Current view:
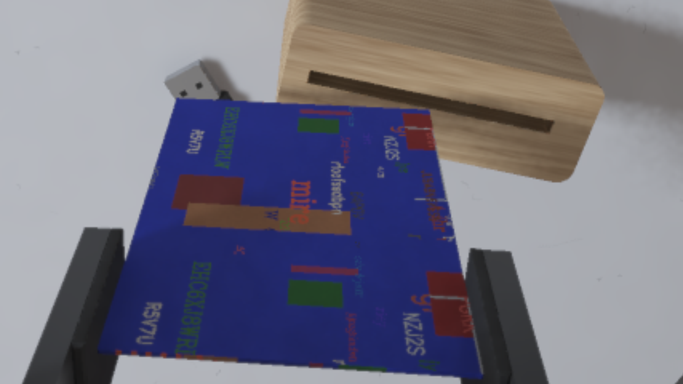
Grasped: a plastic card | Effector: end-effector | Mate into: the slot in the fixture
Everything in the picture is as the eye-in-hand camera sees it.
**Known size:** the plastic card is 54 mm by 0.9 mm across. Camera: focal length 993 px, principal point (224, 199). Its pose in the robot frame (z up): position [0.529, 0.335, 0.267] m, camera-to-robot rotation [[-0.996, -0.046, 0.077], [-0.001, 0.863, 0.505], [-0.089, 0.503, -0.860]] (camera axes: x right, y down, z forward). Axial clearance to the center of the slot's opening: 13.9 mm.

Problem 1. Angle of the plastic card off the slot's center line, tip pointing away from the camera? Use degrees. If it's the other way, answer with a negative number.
0

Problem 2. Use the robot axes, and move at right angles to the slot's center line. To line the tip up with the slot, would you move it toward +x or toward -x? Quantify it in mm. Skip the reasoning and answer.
29.0 mm -x

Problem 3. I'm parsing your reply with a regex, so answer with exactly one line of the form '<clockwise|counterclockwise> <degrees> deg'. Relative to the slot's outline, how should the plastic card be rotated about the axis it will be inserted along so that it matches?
clockwise 10 deg

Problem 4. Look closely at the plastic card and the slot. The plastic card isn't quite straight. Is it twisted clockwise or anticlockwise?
anticlockwise

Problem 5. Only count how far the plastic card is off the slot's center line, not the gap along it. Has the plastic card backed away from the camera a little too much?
No

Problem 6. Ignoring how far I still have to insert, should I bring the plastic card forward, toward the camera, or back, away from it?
I should bring it back.

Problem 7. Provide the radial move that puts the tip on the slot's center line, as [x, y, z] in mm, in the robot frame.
[-29.0, 4.5, 0.0]

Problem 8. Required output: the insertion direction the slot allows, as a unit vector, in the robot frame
[0.00, 0.00, -1.00]

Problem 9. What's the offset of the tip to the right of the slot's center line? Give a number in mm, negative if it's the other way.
-28.0

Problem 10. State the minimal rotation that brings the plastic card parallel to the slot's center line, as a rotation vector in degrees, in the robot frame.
[0, 0, 0]
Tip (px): (301, 105)
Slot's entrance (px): (430, 102)
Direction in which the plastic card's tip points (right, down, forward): [0.09, -0.50, 0.86]
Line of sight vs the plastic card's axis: 25°
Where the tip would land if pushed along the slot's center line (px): (303, 79)
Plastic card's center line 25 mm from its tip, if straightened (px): (298, 160)
